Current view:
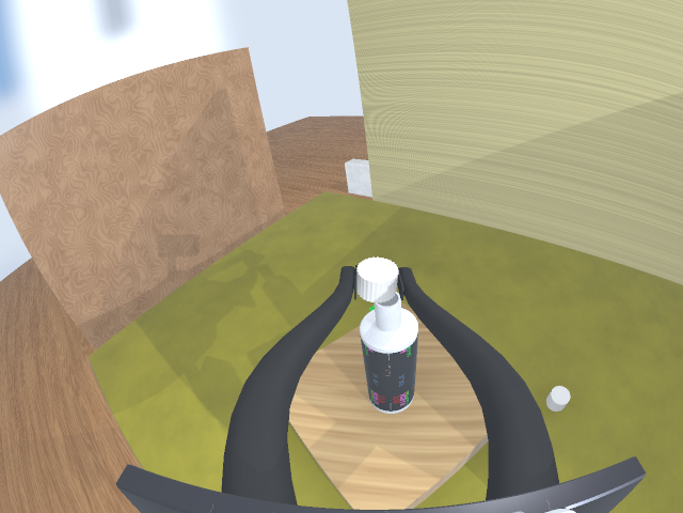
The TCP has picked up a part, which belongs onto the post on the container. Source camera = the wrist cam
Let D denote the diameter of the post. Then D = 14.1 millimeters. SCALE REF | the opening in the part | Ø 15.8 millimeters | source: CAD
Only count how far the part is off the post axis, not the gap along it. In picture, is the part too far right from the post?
No

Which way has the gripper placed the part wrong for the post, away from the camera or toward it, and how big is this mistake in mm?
Toward the camera, 3.4 mm.

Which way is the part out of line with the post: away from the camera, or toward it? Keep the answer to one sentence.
It is out of line toward the camera.

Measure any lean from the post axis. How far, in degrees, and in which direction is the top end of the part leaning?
7° to the right

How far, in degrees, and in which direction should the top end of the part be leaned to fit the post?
7° to the left

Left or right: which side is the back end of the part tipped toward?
Right
